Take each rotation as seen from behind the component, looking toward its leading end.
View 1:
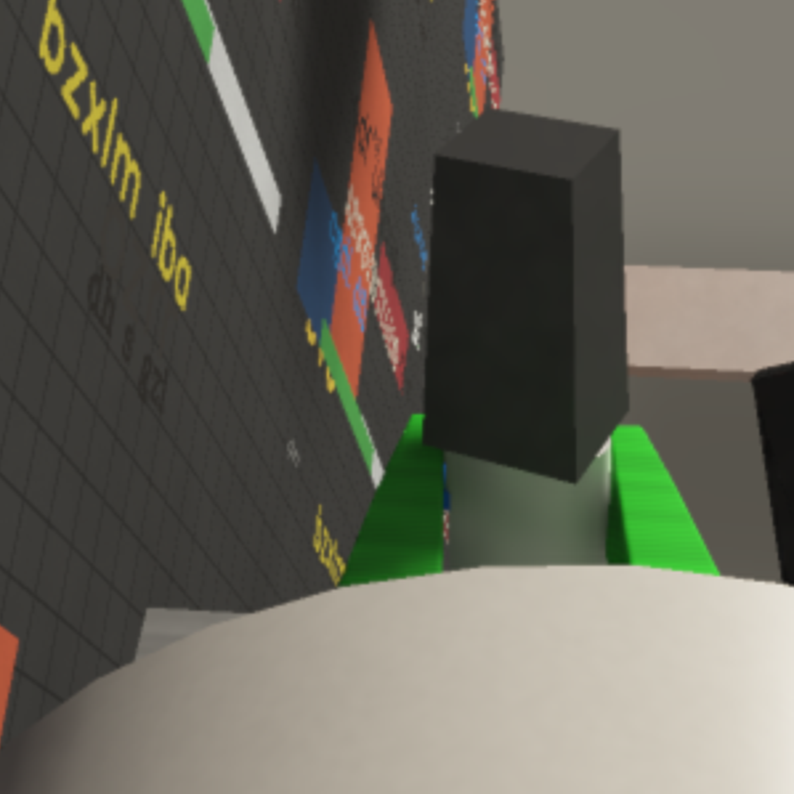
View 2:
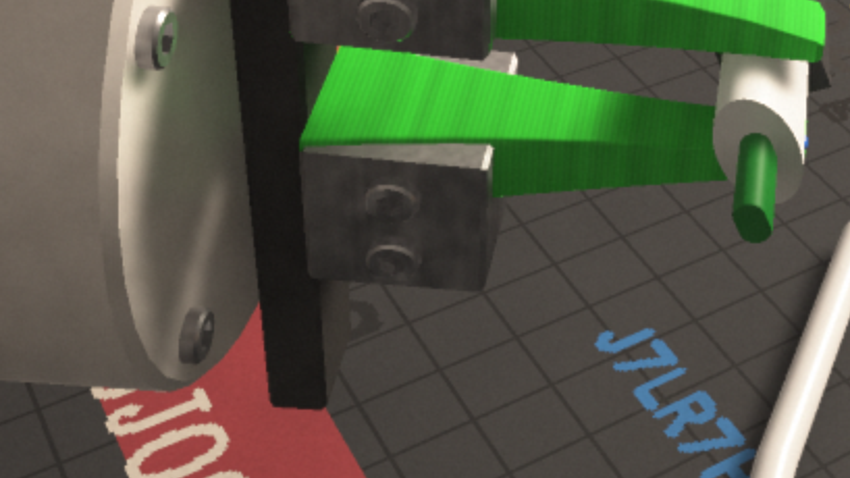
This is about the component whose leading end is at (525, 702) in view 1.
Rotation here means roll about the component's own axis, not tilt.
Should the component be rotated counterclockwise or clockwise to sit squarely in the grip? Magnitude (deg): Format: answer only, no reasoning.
Counterclockwise, 25.3°
